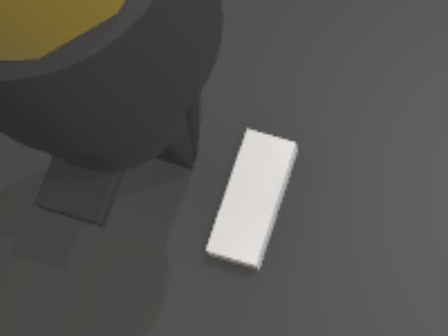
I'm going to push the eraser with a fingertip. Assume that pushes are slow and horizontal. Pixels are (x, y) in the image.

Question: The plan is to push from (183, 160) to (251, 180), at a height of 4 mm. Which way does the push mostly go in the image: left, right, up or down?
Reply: right

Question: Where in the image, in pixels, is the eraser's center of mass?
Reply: (253, 199)

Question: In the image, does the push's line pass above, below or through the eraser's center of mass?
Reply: Above it

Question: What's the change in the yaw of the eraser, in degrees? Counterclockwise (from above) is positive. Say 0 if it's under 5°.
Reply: -21
